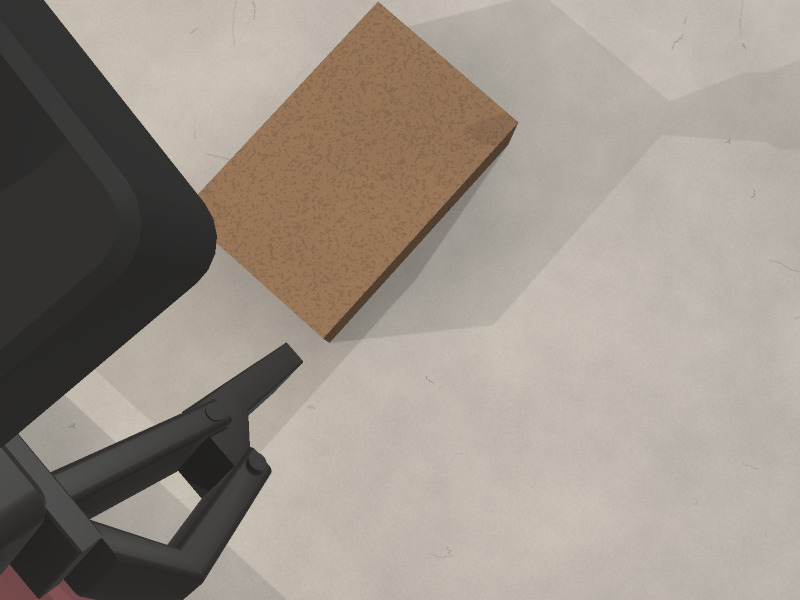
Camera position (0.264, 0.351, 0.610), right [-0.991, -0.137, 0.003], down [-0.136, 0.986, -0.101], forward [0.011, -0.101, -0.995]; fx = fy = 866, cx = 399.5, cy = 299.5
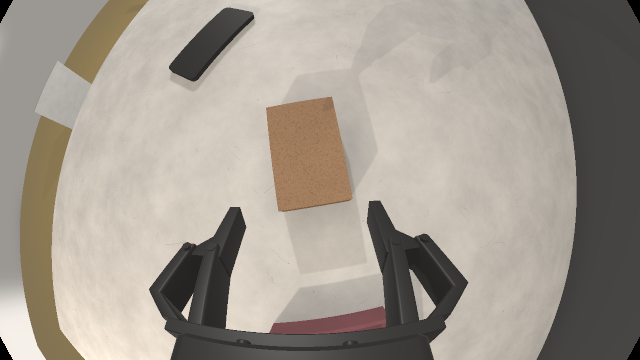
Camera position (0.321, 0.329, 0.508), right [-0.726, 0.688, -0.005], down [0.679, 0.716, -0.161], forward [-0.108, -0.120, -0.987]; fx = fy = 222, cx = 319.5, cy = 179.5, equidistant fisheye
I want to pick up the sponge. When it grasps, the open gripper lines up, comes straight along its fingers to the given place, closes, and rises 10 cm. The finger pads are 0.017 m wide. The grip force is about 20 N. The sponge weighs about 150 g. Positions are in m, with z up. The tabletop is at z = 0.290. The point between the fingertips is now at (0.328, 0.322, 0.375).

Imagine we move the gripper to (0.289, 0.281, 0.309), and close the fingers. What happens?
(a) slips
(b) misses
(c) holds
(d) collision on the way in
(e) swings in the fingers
c
